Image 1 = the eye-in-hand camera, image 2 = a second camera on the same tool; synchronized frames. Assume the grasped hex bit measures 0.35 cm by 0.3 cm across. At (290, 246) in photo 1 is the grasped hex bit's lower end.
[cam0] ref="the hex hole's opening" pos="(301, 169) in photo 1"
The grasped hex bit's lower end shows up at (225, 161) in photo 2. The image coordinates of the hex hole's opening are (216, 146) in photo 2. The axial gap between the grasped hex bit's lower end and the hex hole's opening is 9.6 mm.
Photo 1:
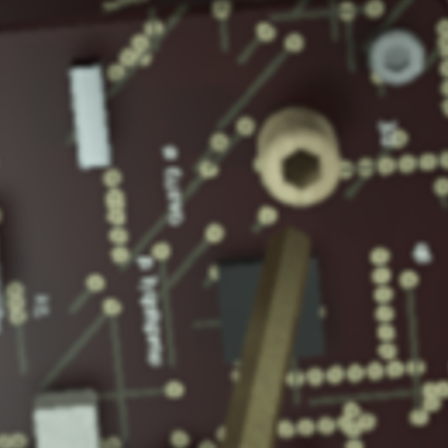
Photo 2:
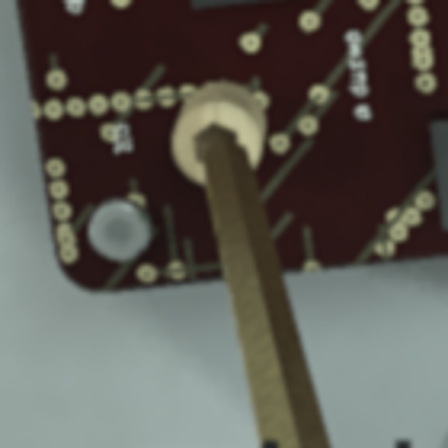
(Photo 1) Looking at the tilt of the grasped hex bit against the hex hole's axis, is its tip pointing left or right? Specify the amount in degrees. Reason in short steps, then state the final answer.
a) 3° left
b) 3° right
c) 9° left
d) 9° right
Tip at (290, 246)
20 mm back along its center line: (262, 376)
If it were straight, that would be at (313, 375)
The difference has a component of 50.0 px left
At about 15.13 px/mm, that's 50.0 / 15.13 = 3.3 mm
Its rear end leans asin(3.3 / 20) = 9° that way, so its tip points right
Final answer: d

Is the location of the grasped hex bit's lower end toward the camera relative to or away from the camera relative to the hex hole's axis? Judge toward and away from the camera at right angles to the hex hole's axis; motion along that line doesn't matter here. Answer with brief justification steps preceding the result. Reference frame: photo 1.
Photo 1: tip at (290, 246), hex hole at (301, 169)
Photo 2: tip at (225, 161), hex hole at (216, 146)
Let g be the gap along the axis, d the offset away from photo 1's camera, and s the offset to the right in photo 1
s ≈ -2.0 mm
In photo 1 it looks 5.4 mm out along the axis: 0.39 g + 0.92 d + 0.01 s = 5.4
In photo 2 it looks 0.8 mm out along the axis: 0.34 g - 0.83 d + 0.45 s = 0.8
Solving: g = 9.5 mm, d = 1.9 mm
Final answer: Away

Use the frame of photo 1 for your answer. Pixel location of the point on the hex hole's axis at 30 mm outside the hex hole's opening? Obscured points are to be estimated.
(338, 346)

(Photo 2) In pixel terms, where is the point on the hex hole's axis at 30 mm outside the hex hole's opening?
(166, 323)

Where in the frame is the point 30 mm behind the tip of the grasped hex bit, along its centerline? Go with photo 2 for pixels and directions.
(271, 350)

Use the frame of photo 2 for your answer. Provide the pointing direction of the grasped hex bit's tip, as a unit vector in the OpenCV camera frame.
[-0.14, -0.16, 0.98]

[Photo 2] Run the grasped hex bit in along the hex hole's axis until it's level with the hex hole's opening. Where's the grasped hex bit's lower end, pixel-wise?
(237, 116)

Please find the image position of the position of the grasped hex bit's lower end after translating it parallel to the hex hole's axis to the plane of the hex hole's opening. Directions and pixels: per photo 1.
(281, 195)

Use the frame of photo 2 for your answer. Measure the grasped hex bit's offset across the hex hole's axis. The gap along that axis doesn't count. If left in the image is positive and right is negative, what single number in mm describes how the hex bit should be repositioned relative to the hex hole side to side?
+0.9 mm
